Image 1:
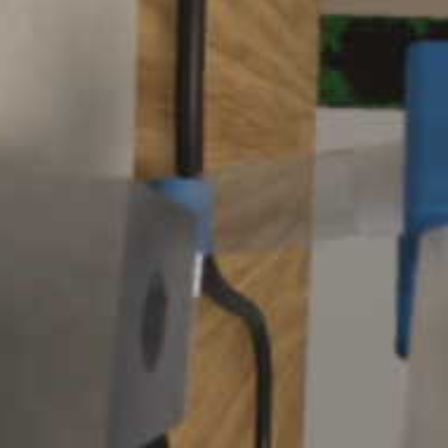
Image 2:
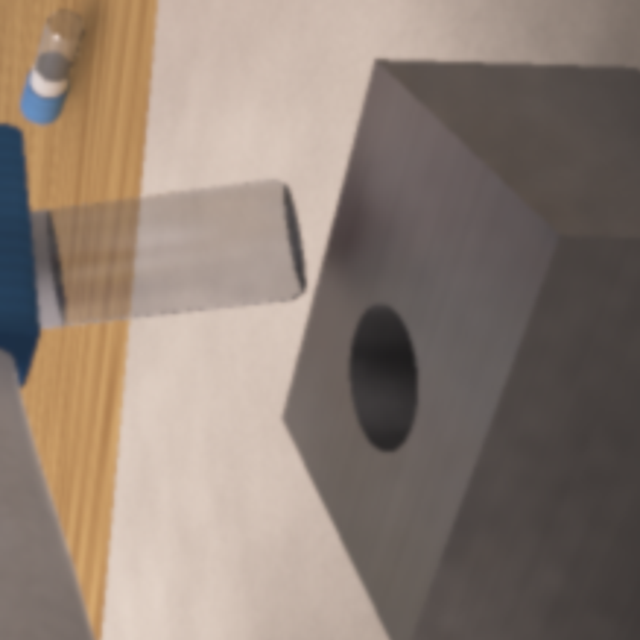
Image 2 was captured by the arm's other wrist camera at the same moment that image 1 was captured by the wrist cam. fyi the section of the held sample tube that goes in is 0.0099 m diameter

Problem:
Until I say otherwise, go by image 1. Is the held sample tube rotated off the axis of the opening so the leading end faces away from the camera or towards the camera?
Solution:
away

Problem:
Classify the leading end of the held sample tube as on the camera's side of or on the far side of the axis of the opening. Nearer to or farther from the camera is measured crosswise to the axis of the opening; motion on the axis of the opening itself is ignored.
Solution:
far side

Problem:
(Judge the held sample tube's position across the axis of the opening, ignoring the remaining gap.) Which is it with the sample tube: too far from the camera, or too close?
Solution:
Too far from the camera, 5.0 mm.

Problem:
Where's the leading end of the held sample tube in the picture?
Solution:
(203, 214)

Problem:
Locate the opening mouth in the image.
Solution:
(154, 320)

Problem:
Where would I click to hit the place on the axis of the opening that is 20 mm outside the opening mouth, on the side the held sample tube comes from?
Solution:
(342, 327)

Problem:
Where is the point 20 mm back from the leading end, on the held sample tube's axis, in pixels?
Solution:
(370, 191)

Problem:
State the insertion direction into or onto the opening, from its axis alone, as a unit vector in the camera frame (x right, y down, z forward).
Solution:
[-1.00, -0.03, 0.02]

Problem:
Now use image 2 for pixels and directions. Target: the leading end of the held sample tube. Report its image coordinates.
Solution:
(294, 237)

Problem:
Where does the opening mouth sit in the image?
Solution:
(381, 377)

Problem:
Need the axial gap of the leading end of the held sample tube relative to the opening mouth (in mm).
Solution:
3.4 mm

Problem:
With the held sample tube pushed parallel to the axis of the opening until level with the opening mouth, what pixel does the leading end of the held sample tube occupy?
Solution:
(337, 239)

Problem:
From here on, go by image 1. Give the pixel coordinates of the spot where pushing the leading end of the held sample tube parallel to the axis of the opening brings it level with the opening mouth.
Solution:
(173, 213)

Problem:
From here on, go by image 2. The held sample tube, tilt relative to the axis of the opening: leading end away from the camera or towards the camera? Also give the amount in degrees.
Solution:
towards, 15.5 degrees

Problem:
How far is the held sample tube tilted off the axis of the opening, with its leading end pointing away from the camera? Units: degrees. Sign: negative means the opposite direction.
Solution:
-15.5
